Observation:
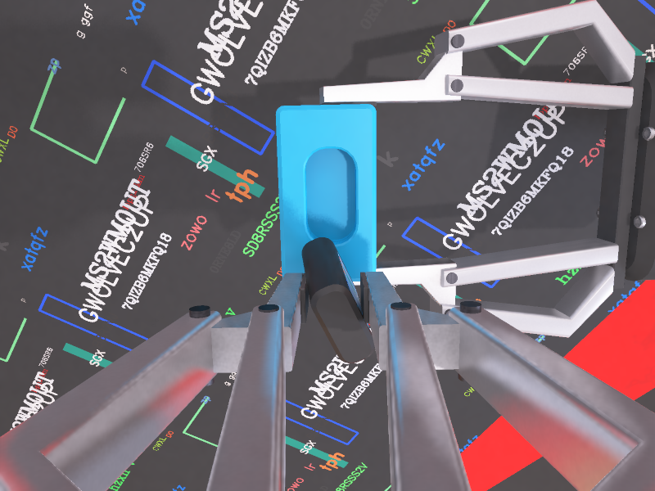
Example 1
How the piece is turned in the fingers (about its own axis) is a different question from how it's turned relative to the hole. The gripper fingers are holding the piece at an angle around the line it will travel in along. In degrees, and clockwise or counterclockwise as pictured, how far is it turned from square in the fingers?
23 degrees, counterclockwise

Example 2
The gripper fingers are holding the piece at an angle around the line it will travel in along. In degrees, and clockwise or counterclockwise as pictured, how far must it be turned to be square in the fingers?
23 degrees, clockwise

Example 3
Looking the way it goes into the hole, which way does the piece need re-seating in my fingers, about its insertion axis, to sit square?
Clockwise

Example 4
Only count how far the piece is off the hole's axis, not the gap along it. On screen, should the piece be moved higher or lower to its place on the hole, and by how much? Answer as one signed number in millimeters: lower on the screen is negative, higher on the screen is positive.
+24 mm

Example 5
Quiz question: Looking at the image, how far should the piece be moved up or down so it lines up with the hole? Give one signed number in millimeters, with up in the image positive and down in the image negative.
+24 mm

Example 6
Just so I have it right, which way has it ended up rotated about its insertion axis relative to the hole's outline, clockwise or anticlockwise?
Anticlockwise

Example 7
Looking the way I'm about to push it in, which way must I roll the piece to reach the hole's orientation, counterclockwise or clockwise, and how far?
Clockwise, 24°.

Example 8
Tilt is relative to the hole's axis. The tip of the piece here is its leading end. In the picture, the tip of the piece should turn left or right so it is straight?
right

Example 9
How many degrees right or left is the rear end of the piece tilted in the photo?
7° right.

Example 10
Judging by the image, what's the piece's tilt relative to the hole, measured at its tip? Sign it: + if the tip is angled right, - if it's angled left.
-7°

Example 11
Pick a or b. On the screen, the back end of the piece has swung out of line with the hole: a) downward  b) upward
a

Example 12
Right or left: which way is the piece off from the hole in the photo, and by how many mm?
Left, 1 mm
